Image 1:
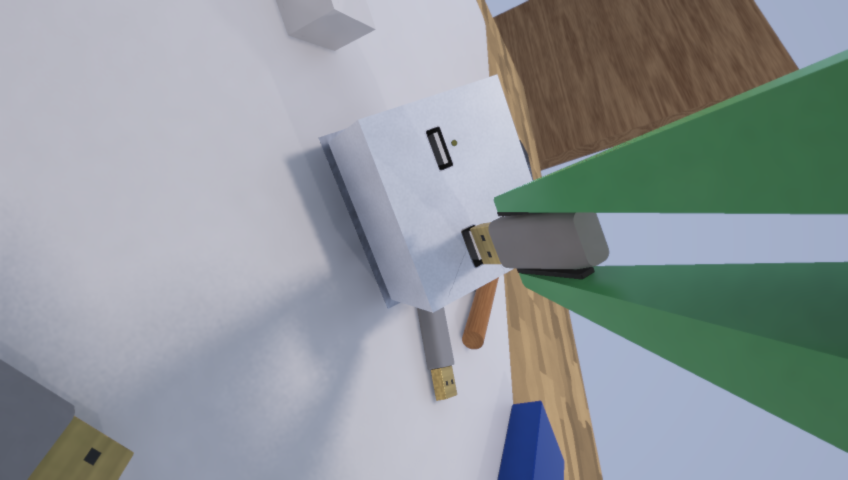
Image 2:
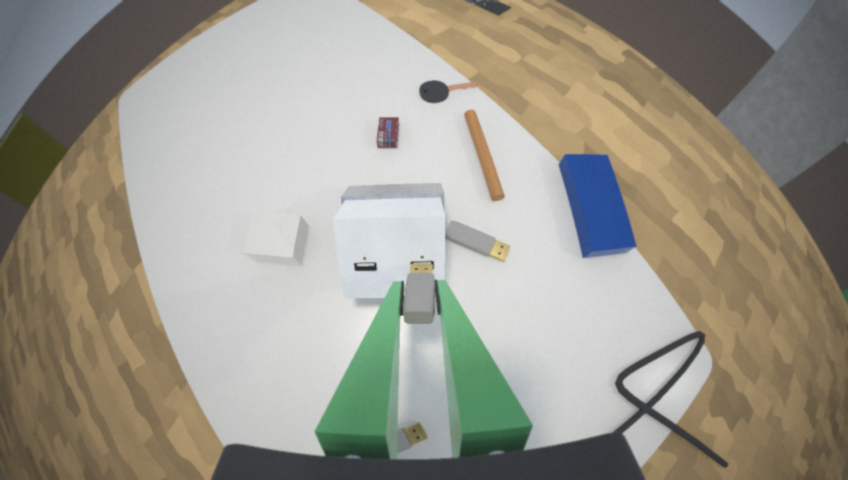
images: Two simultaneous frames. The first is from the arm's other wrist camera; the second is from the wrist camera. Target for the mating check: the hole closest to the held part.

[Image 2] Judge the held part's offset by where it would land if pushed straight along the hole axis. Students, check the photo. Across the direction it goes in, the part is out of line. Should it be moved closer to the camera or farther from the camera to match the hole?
Farther

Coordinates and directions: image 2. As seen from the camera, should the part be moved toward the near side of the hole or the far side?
far

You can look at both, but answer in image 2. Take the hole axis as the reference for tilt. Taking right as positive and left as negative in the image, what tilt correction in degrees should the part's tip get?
-3°
